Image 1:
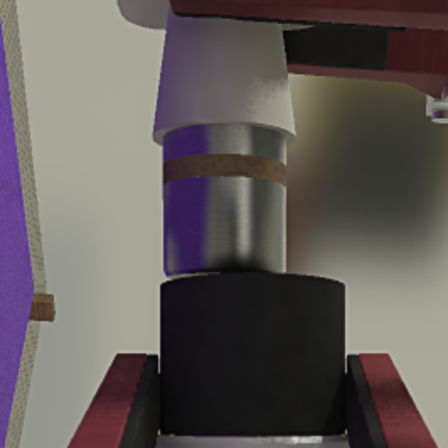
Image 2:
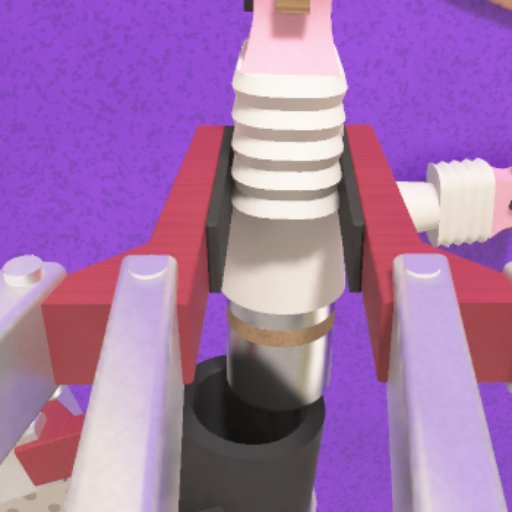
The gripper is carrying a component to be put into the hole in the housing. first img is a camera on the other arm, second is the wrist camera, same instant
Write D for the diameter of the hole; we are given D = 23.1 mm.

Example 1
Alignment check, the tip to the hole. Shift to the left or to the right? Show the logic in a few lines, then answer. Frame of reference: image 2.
Tip at (278,377), hole at (249,401)
Gap along the axis ≈ 2.6 mm
Pushed straight in, it lands at (277,387)
Its miss has a component of 25.8 px to the right
Scale that way ≈ 4.79 px/mm
Offset = 25.8 / 4.79 = 5.4 mm
Final answer: Left
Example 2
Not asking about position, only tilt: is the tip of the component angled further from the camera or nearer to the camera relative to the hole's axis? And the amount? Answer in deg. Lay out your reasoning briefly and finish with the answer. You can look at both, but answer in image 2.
If it were straight, the component would be seen about 52° from end-on
It's seen about 52° from end-on
Its tail end leans 52 - 52 = 0°
Final answer: 0 deg
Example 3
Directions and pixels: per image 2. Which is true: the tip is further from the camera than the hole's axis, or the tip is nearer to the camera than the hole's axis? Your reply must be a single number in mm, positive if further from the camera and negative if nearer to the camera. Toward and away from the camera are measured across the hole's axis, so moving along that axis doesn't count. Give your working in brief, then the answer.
Image 2: tip at (278,377), hole at (249,401)
Image 1: tip at (224,277), hole at (252,287)
Let g be the gap along the axis, d the offset away from image 2's camera, and s the offset to the right in image 2
s ≈ 5.4 mm
In image 2 it looks 5.3 mm out along the axis: 0.76 g + 0.64 d - 0.02 s = 5.3
In image 1 it looks -5.0 mm across the axis (right is positive): -1.0 d + 0.06 s = -5.0
Solving: g = 2.6 mm, d = 5.3 mm
Final answer: 5.3
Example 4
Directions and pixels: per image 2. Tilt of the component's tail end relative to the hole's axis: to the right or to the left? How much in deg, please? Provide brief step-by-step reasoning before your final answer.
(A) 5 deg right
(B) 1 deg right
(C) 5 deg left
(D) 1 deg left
Tip at (278,377)
50 mm back along its center line: (286,155)
If it were straight, that would be at (308,156)
The difference has a component of 22.3 px to the left
At about 5.4 px/mm, that's 22.3 / 5.4 = 4.1 mm
Its tail end leans asin(4.1 / 50) = 5° that way, so its tip points to the right
Final answer: C
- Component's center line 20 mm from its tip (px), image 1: (224,162)
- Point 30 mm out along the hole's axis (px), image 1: (252,111)
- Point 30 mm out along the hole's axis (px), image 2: (264,273)
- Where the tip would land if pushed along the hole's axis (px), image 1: (224,292)
